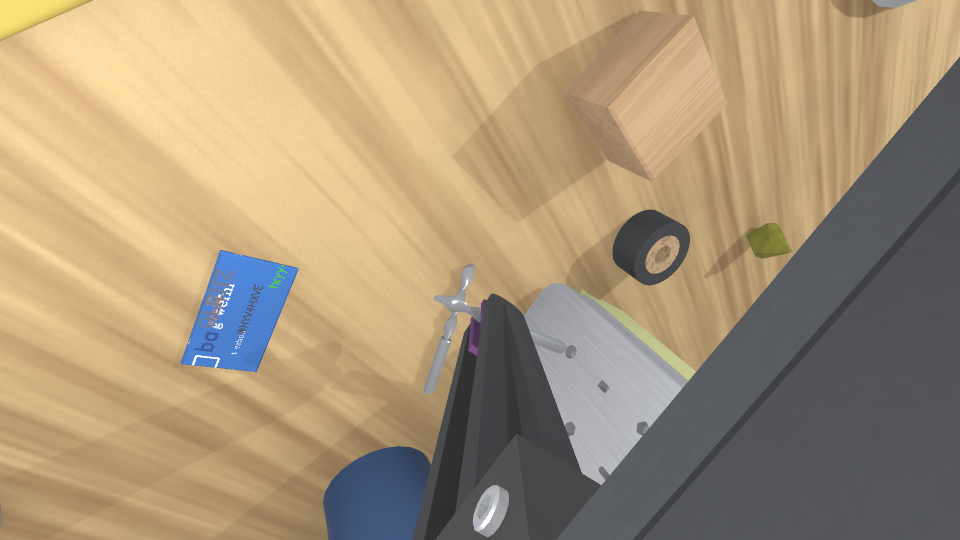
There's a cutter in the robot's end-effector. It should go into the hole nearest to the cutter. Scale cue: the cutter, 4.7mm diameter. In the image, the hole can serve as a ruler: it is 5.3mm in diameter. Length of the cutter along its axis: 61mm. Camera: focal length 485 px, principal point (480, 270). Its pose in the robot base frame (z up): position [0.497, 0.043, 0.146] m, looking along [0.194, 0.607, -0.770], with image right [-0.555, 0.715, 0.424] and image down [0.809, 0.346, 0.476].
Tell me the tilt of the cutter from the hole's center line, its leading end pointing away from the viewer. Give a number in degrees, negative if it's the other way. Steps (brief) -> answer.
If it were straight, the cutter would be seen about 40° from end-on
It's seen about 40° from end-on
Its rear end leans 40 - 40 = 0°
Answer: 0
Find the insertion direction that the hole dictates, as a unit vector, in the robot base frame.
[0.00, 1.00, 0.00]
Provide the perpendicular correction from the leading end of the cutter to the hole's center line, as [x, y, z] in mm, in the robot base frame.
[0.0, 0.0, 0.0]
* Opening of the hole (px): (570, 351)
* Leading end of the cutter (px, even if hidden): (561, 347)
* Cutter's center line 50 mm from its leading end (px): (464, 308)
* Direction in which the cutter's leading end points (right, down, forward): [0.72, 0.35, 0.61]
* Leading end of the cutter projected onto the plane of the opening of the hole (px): (570, 351)
